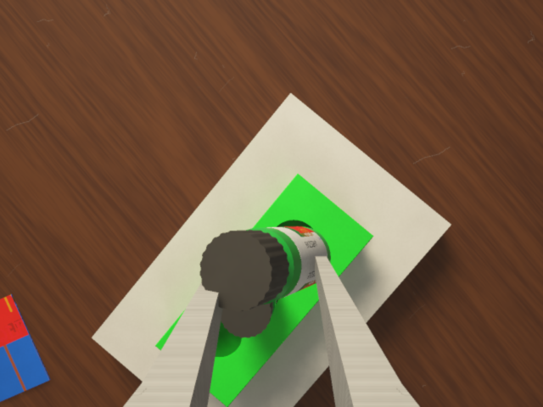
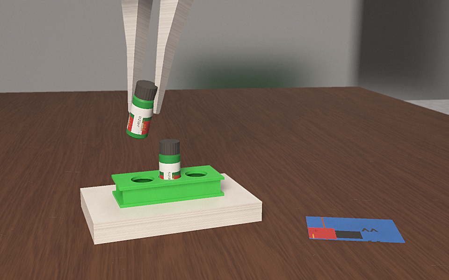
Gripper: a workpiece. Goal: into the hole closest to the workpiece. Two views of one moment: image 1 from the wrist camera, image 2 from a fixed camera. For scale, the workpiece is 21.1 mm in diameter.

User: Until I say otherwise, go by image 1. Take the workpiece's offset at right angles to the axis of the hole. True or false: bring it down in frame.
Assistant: True
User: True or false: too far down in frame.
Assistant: False
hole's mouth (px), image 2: (142, 179)
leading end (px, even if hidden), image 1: (303, 256)
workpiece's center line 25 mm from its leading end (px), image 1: (277, 261)
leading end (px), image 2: (136, 134)
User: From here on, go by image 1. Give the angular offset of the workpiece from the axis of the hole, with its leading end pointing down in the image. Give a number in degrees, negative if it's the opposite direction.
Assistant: 4
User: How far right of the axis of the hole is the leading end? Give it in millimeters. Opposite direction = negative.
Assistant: 4.4
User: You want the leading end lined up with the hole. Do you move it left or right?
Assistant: left
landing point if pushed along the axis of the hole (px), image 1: (303, 241)
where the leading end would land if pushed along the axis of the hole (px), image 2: (138, 178)
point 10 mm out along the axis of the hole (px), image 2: (142, 169)
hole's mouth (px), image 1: (293, 244)
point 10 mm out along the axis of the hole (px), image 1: (293, 247)
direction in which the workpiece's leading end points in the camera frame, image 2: [-0.25, 0.87, 0.43]
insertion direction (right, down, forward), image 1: [0.07, -0.03, 1.00]
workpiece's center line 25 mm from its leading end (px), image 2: (141, 111)
